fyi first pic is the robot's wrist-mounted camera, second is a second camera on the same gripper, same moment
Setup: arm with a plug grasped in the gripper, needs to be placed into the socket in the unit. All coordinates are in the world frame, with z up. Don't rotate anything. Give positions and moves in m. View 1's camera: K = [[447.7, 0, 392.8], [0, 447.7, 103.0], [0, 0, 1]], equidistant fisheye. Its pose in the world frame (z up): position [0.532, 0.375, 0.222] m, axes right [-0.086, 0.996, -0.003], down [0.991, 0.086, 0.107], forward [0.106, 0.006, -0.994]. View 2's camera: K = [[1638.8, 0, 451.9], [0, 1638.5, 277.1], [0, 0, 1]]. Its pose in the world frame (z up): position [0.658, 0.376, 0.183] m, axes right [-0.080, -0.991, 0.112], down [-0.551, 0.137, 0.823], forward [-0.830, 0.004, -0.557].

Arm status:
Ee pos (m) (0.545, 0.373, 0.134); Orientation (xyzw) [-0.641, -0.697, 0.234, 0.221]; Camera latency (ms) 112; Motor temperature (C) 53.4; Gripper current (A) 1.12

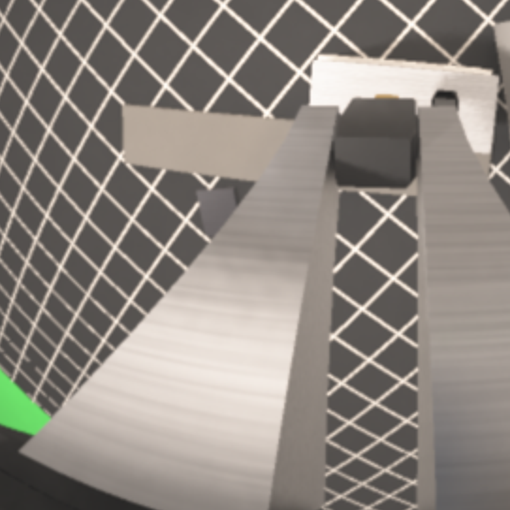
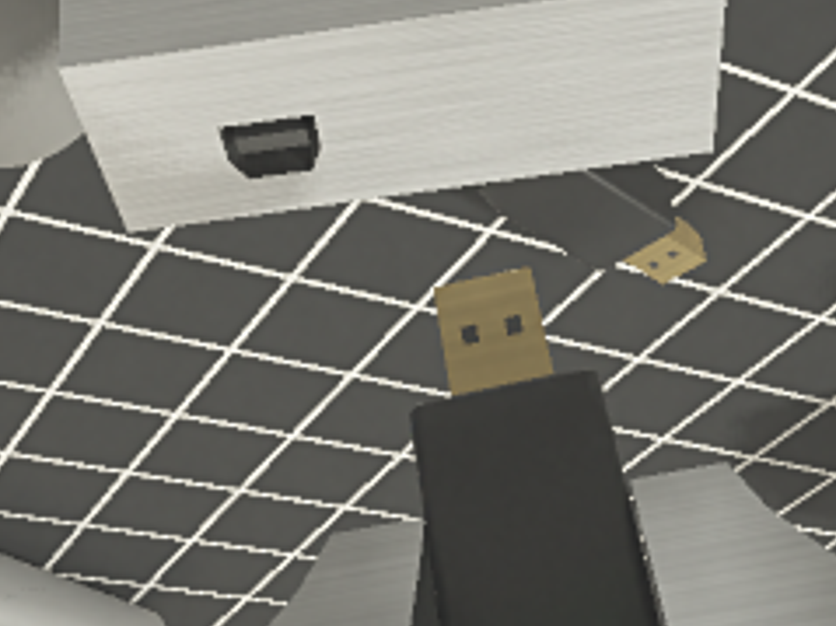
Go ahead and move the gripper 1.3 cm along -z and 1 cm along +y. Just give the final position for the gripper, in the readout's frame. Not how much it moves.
(0.545, 0.383, 0.121)
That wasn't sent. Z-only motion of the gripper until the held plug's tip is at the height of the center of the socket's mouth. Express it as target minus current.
(0.000, 0.000, -0.020)
